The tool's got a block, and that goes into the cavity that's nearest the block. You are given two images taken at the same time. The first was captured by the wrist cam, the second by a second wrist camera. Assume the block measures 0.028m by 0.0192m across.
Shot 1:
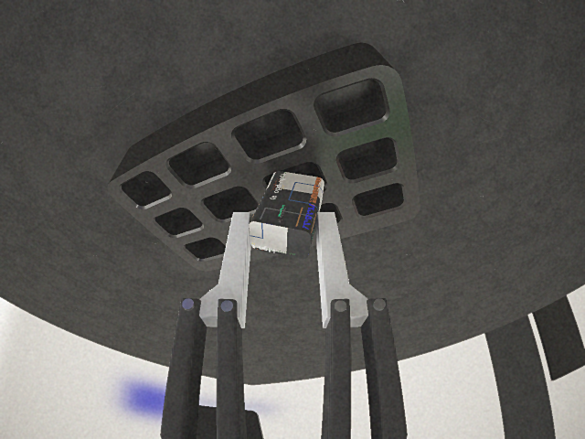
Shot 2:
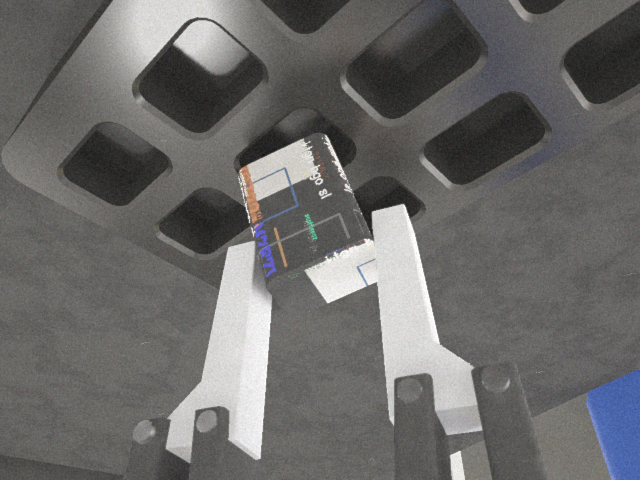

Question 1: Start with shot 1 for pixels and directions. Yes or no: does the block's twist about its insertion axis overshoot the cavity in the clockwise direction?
Yes
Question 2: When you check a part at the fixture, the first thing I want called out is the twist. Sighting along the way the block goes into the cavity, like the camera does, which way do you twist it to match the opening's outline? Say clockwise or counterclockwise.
counterclockwise
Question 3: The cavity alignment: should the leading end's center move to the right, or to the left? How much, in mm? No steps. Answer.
Left, 1 mm
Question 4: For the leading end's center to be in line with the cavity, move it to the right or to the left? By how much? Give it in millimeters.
Left, 1 mm
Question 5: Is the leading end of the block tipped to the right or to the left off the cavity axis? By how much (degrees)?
Right, 14 degrees
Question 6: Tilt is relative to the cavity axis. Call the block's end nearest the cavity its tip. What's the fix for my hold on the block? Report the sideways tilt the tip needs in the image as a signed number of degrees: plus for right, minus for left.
-14°
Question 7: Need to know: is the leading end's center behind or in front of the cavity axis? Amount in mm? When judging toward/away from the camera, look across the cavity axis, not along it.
In front, 1 mm
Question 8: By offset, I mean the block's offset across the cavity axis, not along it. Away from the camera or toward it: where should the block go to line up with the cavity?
Away from it
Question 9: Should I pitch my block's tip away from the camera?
No.
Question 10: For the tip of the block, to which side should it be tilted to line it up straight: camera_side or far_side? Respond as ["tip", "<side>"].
["tip", "camera_side"]
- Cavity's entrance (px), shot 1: [295, 184]
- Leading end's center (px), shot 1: [298, 188]
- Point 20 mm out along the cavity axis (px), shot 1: [296, 210]
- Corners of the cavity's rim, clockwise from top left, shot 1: [261, 179], [314, 161], [327, 189], [278, 204]
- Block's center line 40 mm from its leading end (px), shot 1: [279, 240]
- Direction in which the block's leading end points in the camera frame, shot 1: [0.24, -0.67, 0.70]
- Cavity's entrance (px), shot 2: [294, 158]
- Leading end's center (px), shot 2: [291, 172]
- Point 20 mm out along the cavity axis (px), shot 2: [291, 206]
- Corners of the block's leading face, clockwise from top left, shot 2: [233, 171], [323, 128], [344, 172], [261, 210]
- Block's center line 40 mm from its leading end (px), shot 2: [328, 278]
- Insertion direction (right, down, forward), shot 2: [0.01, -0.75, 0.66]
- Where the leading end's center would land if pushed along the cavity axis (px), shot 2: [291, 162]
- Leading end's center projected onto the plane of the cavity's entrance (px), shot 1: [297, 182]
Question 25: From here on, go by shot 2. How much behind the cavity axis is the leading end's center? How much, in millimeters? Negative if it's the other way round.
2
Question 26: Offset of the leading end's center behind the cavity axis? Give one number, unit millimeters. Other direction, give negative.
2
